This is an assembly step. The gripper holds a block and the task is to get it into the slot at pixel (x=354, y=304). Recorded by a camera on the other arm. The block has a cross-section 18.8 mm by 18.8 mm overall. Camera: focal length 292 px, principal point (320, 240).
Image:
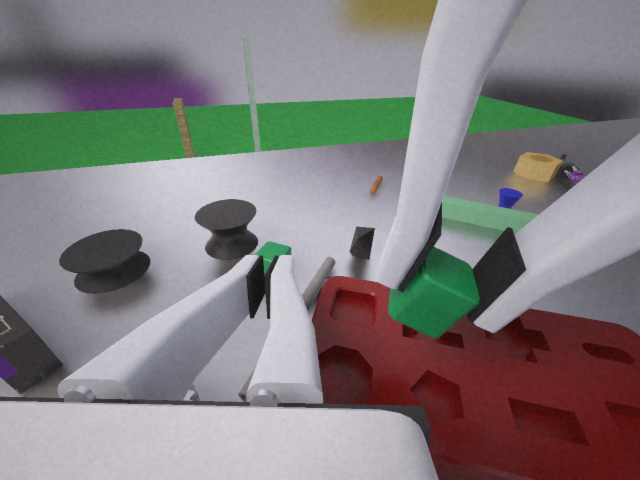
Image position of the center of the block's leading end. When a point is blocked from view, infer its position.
(412, 308)
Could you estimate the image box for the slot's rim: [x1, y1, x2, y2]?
[329, 287, 376, 325]
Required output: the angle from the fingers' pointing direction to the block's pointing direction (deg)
7
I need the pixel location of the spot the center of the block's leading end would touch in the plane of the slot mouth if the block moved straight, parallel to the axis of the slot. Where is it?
(397, 356)
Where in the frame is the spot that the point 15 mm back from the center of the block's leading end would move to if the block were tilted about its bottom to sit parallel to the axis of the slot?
(421, 276)
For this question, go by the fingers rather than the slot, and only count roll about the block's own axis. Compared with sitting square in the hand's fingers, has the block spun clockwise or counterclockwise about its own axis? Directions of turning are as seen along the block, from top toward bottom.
Counterclockwise
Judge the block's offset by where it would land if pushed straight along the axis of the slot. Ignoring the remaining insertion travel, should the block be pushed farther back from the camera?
Yes.
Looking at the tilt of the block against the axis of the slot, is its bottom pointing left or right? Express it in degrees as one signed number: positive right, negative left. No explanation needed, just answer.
-21
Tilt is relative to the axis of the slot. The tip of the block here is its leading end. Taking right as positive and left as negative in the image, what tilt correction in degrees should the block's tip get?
21°
